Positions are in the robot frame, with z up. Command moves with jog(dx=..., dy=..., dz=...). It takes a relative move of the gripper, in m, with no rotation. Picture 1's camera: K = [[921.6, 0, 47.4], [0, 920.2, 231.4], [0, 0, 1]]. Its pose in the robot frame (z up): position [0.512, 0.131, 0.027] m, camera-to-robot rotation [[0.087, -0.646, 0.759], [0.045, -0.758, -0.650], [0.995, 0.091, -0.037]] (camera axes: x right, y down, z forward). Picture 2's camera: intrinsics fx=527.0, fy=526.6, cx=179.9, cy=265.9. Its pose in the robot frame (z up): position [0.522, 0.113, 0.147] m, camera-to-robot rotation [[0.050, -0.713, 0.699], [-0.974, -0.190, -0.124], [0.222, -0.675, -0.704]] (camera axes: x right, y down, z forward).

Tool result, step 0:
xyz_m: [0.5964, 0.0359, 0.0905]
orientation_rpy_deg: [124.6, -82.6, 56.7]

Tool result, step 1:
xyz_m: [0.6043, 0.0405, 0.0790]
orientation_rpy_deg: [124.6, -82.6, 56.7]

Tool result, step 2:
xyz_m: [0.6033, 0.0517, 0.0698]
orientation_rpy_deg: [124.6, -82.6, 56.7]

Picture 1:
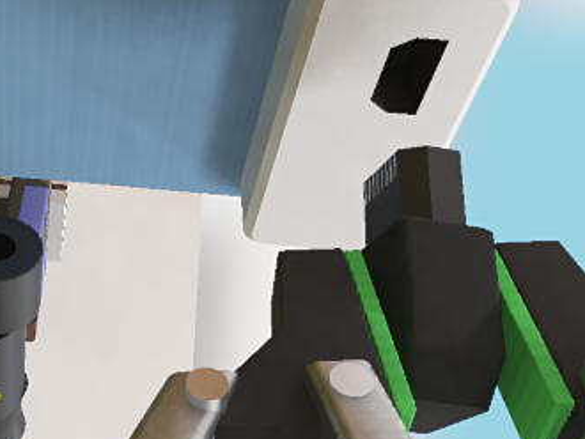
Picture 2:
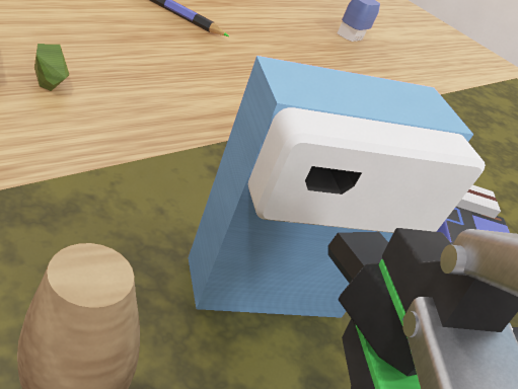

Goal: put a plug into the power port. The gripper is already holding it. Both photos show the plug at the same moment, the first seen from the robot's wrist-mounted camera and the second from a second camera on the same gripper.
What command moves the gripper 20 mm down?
jog(dx=0.0000, dy=0.0000, dz=-0.0200)

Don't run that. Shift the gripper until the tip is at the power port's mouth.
jog(dx=0.0196, dy=0.0032, dz=0.0031)

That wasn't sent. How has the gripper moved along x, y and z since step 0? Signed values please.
[0.0069, 0.0158, -0.0207]

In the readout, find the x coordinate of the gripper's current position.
0.6033
